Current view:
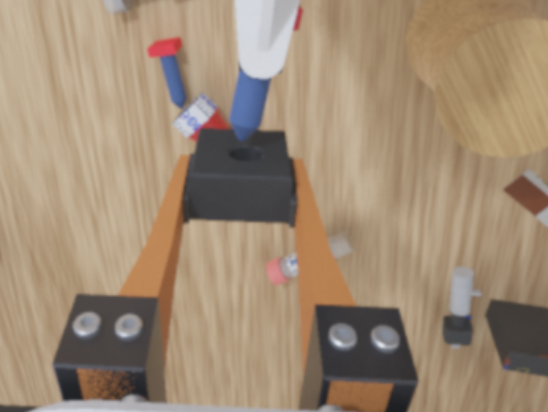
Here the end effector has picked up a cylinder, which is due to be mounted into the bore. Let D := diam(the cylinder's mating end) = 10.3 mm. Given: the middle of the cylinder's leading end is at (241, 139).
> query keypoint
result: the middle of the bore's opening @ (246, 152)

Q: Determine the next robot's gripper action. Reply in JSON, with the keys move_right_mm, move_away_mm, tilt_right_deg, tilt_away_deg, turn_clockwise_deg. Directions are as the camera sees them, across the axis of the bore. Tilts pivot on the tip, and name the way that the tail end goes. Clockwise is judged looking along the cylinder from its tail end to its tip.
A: {"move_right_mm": 1.7, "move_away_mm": 0.1, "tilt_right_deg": -9, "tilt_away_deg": -4, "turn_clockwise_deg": 0}
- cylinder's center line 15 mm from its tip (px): (250, 95)
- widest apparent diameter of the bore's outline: 32 px
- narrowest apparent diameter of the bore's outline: 15 px
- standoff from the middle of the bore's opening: 4.8 mm
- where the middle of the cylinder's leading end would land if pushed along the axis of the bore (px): (240, 152)
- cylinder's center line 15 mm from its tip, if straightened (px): (242, 95)
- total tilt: 10 deg
